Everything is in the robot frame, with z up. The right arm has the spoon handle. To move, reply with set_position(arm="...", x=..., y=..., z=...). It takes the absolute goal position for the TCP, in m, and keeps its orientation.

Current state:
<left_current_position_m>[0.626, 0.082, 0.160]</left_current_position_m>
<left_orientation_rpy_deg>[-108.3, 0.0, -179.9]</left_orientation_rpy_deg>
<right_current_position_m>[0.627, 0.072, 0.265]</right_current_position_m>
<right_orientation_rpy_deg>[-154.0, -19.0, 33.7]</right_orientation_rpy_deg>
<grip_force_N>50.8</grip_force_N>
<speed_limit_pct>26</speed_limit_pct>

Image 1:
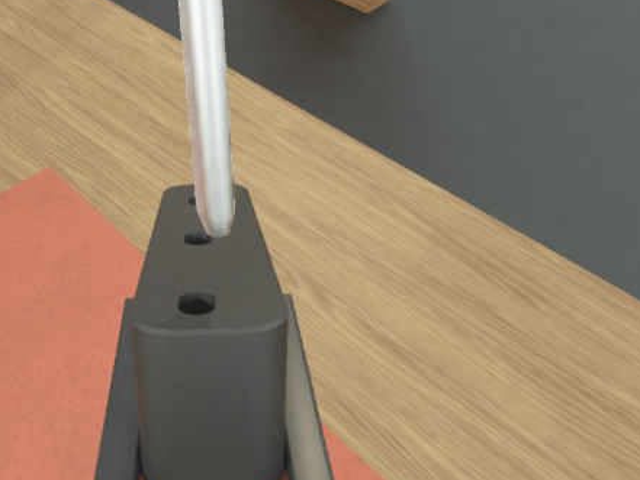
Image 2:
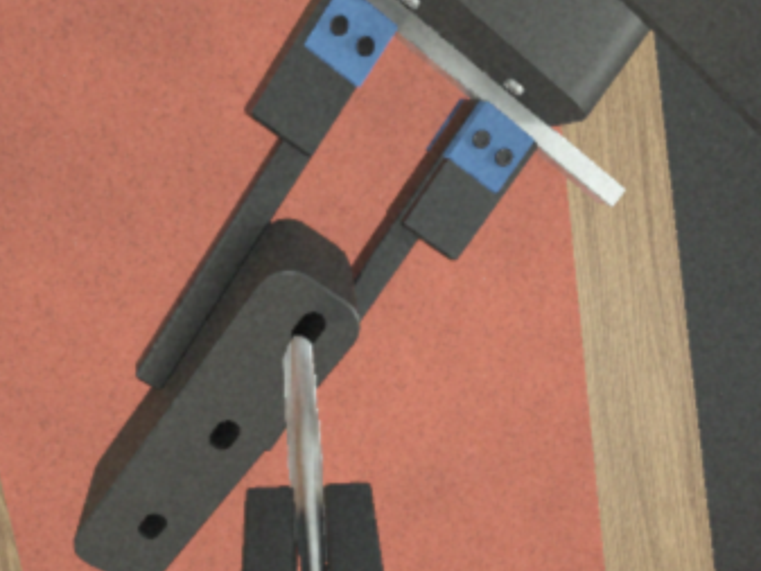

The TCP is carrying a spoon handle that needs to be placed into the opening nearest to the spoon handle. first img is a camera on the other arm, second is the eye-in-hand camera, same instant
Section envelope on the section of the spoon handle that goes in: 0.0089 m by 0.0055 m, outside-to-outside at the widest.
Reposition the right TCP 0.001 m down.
set_position(arm="right", x=0.627, y=0.072, z=0.264)
